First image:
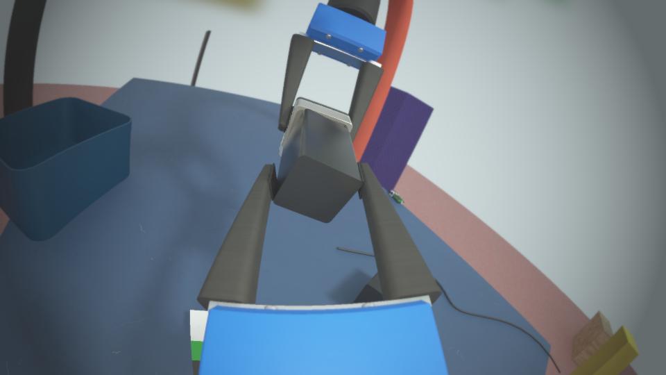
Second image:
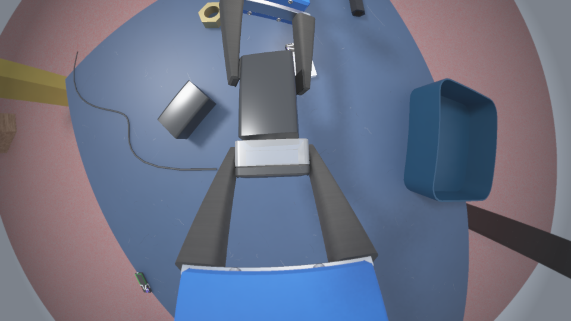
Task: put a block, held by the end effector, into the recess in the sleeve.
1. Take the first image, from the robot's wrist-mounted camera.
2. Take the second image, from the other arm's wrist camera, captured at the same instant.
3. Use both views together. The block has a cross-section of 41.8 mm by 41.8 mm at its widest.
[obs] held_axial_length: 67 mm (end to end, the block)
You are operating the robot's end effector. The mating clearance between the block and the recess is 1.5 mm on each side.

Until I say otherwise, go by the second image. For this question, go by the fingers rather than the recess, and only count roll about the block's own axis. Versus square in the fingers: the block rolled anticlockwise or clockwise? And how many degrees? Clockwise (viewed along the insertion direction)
30 degrees clockwise
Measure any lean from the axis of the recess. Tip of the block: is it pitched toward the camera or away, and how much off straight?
Toward, 2°
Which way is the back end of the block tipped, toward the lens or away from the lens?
Away from the lens
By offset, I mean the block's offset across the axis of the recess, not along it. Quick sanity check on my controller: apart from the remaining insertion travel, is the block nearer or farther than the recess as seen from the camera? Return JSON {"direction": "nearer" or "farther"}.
{"direction": "nearer"}
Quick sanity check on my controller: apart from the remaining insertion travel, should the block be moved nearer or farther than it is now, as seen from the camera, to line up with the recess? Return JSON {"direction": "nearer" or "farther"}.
{"direction": "farther"}
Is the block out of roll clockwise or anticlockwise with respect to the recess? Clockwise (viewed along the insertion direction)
clockwise
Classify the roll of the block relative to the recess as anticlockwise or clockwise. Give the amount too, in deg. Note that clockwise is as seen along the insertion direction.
9 degrees clockwise
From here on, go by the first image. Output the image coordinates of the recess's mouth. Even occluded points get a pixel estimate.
(314, 140)
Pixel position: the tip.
(315, 139)
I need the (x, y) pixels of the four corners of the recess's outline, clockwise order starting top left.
(298, 108), (349, 126), (329, 168), (281, 154)
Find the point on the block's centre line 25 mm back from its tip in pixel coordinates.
(316, 155)
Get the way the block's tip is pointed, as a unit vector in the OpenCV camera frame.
[-0.06, -0.64, 0.76]
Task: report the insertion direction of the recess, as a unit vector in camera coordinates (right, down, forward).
[-0.07, -0.62, 0.78]
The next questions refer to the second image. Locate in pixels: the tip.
(271, 140)
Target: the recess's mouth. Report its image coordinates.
(271, 145)
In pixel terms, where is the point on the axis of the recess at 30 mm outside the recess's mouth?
(270, 109)
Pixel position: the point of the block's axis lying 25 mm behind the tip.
(270, 110)
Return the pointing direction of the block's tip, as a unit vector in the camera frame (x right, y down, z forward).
[0.04, 0.99, -0.13]
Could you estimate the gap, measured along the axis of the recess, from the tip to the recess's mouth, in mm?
3
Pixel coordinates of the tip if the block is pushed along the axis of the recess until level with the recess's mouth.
(271, 145)
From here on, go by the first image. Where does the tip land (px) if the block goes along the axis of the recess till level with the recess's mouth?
(315, 137)
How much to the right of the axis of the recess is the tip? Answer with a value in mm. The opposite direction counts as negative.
1
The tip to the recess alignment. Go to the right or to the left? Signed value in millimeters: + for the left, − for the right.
1
